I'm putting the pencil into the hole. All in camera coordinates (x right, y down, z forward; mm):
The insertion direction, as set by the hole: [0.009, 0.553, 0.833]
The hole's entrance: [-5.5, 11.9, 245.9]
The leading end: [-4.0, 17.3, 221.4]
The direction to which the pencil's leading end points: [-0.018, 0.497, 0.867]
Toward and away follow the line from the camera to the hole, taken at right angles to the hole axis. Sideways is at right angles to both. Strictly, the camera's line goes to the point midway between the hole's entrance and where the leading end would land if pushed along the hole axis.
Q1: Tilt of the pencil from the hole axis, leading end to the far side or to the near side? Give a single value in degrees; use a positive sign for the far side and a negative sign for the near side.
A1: 4
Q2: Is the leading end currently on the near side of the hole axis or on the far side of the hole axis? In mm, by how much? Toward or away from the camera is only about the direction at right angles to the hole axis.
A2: near side, 18 mm
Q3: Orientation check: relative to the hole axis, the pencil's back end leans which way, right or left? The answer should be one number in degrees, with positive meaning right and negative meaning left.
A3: 1
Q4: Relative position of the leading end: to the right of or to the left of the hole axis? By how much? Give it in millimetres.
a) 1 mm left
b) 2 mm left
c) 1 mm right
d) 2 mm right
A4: c
